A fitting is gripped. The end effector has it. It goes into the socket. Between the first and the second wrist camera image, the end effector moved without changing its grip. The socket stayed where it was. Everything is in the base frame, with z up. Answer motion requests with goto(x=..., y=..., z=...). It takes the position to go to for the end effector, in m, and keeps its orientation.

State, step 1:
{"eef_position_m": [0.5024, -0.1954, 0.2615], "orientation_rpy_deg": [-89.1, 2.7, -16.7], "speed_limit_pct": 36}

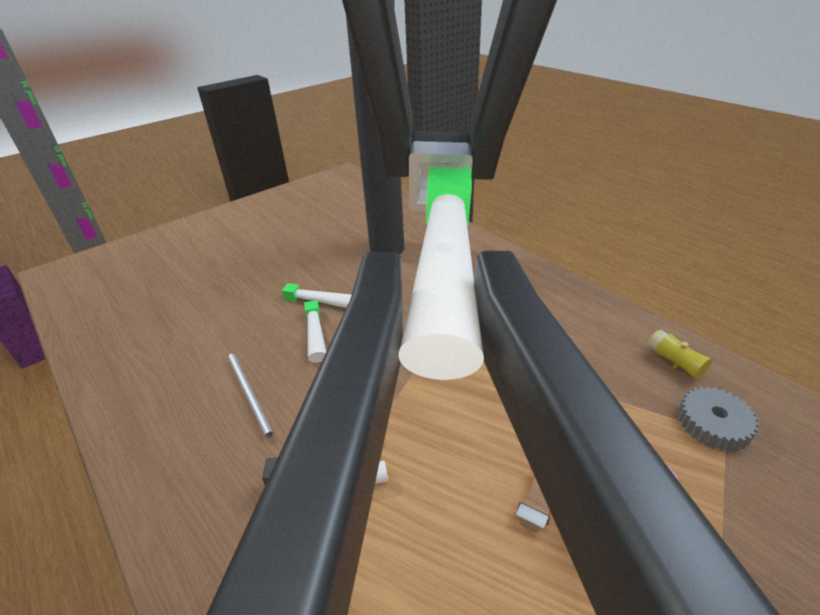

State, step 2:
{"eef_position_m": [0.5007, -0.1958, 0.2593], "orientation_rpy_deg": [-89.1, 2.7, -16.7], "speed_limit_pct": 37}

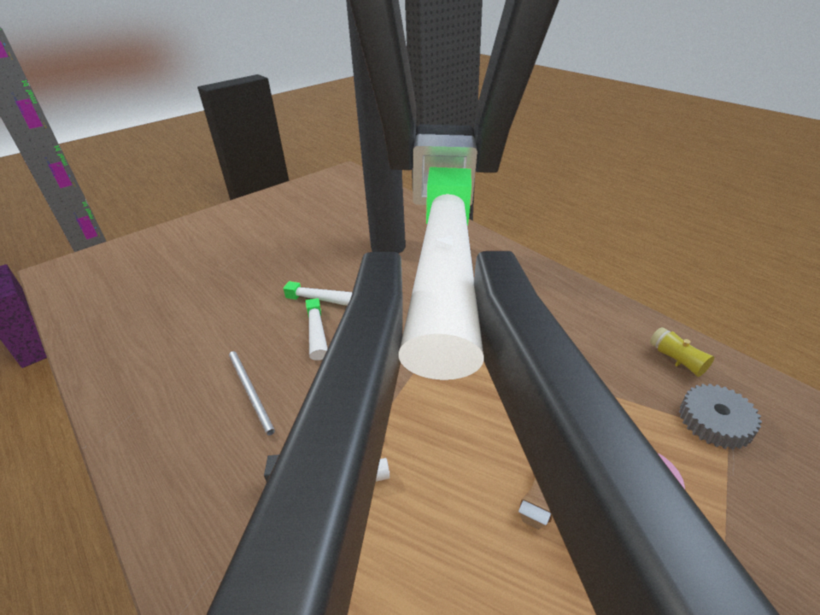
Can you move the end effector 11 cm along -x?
goto(x=0.3907, y=-0.1958, z=0.2593)
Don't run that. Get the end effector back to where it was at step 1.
goto(x=0.5024, y=-0.1954, z=0.2615)
